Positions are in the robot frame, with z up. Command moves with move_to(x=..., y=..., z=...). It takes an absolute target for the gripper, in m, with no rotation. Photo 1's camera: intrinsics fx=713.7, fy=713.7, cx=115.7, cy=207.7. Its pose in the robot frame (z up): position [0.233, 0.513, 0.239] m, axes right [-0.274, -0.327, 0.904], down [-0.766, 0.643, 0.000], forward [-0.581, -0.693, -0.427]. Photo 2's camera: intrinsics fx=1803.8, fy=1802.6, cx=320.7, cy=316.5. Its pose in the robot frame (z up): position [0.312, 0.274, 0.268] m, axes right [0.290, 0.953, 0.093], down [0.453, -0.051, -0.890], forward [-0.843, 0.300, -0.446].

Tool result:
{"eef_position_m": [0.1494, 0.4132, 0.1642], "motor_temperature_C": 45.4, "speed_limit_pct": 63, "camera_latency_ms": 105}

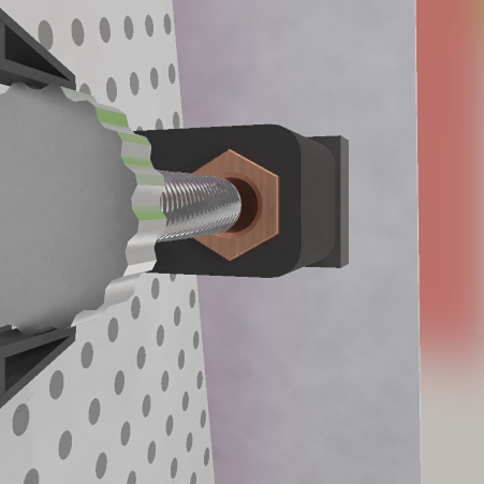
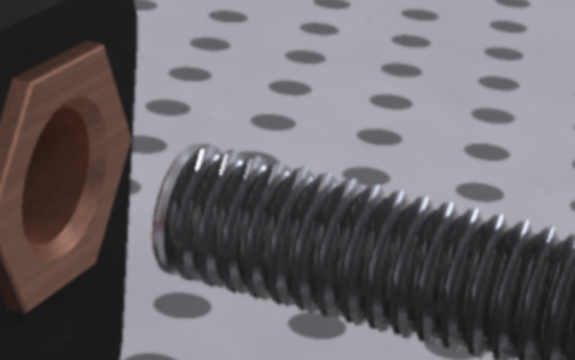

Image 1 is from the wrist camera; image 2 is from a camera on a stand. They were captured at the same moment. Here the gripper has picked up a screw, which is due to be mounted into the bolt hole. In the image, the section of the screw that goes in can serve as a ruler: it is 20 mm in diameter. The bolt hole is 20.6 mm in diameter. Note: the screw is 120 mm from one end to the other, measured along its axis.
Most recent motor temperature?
45.4 C

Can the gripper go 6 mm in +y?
move_to(x=0.1494, y=0.4192, z=0.1642)
